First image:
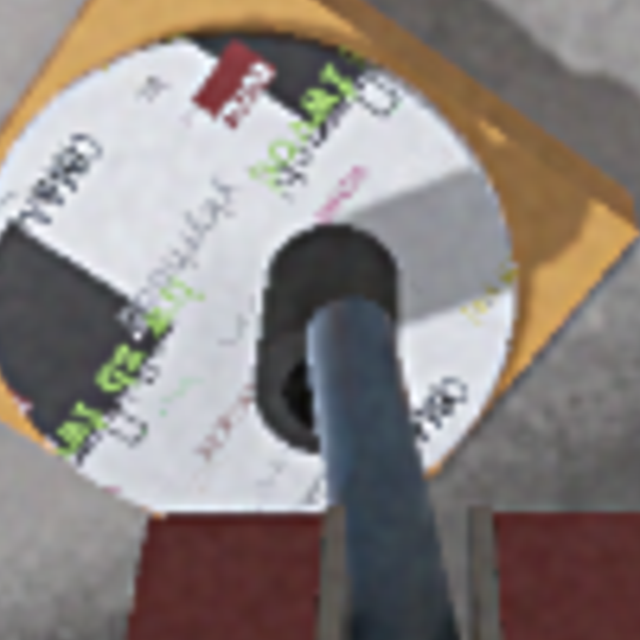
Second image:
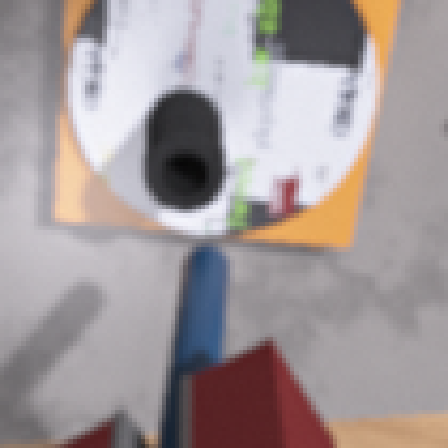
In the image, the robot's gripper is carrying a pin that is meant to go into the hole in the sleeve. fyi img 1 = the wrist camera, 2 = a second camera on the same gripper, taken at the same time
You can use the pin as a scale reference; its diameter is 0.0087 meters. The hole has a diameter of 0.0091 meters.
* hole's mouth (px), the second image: (185, 174)
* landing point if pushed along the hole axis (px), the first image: (353, 282)
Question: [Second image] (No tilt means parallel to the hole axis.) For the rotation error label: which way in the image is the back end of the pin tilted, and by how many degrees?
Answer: Left, 5°
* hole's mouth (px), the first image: (326, 392)
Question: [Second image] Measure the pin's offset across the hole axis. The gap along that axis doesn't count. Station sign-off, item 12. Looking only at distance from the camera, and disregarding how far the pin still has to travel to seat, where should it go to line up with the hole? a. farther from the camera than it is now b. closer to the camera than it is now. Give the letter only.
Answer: b
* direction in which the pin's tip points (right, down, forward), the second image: [0.06, -0.59, 0.80]
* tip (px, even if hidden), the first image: (350, 335)
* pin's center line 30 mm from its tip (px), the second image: (196, 355)
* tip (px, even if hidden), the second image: (206, 264)
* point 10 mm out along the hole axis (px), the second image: (185, 196)
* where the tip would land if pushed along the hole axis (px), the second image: (205, 236)
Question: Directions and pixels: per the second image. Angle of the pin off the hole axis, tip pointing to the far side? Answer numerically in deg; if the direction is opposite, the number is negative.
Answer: -3
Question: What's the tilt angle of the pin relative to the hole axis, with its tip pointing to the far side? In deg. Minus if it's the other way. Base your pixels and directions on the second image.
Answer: -3
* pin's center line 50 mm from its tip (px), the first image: (398, 616)
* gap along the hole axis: 12 mm
